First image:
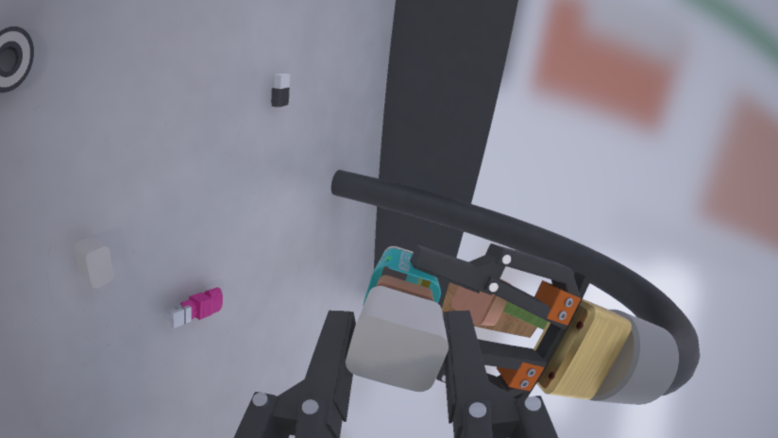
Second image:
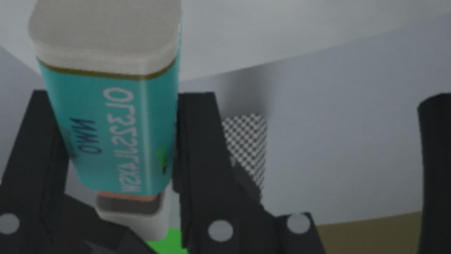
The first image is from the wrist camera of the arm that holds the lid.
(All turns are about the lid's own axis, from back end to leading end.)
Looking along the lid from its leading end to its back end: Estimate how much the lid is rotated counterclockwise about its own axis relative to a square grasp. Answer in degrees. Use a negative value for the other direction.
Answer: +18.5
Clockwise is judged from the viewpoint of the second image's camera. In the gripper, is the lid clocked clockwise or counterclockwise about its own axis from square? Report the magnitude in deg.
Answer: Counterclockwise, 18.5 degrees
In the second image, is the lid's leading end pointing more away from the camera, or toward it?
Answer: Toward
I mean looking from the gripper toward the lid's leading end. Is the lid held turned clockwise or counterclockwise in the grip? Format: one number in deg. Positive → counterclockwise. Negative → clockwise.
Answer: -18.5
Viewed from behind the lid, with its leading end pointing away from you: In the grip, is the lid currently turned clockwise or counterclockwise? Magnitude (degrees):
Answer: Clockwise, 18.5 degrees
